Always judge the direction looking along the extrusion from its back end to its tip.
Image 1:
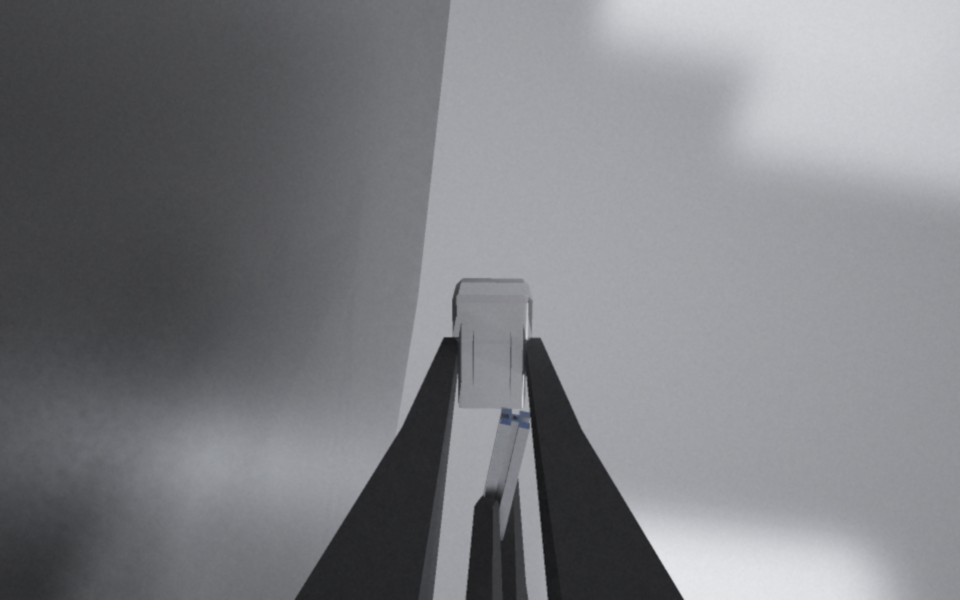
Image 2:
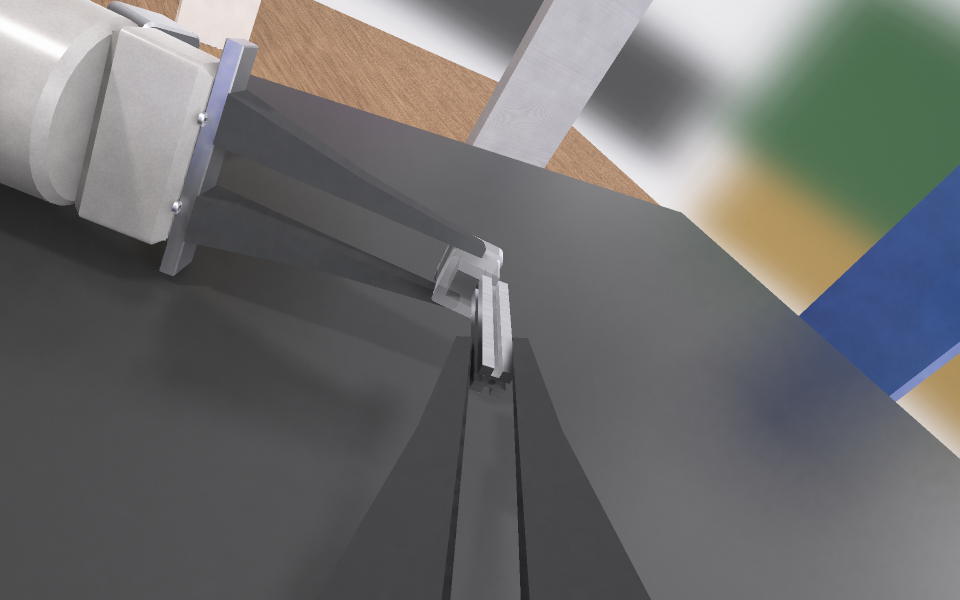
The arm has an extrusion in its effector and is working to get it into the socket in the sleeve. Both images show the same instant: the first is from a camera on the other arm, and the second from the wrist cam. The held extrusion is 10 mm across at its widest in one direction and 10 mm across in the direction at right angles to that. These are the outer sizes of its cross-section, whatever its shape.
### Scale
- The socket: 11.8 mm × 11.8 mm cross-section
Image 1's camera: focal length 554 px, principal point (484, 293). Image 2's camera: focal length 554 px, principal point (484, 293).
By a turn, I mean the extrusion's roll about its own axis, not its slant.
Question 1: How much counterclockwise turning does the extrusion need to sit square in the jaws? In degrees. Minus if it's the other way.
22

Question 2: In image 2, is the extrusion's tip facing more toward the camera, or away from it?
Away

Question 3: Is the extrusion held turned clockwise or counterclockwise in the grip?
Clockwise
